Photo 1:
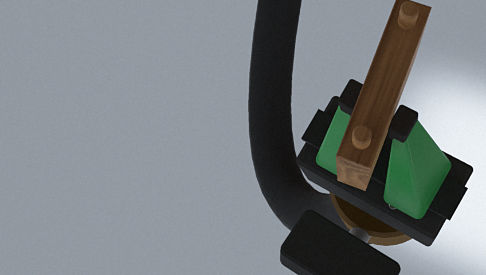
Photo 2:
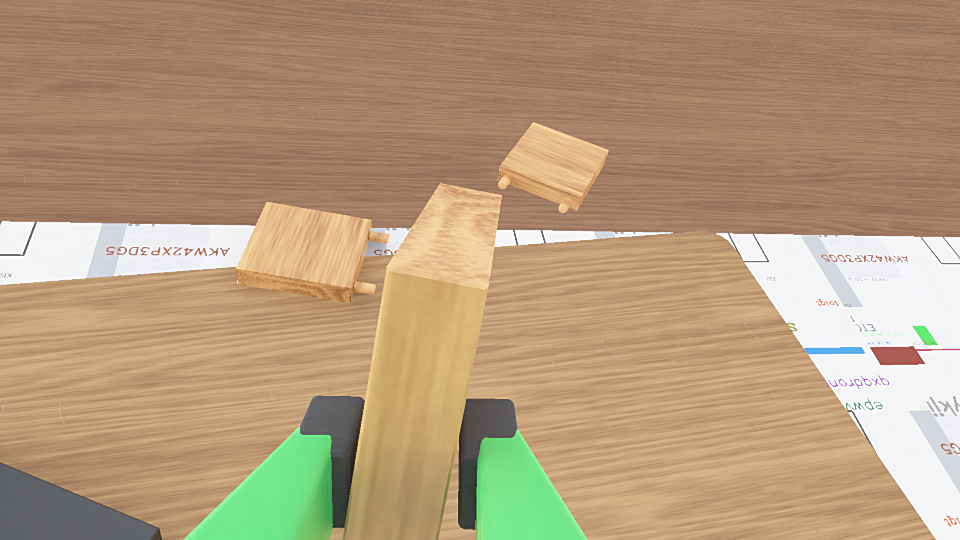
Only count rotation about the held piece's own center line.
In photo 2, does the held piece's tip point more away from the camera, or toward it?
away
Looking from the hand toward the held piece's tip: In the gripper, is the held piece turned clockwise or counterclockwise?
clockwise
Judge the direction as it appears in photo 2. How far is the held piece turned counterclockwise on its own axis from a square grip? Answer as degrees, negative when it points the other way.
-9
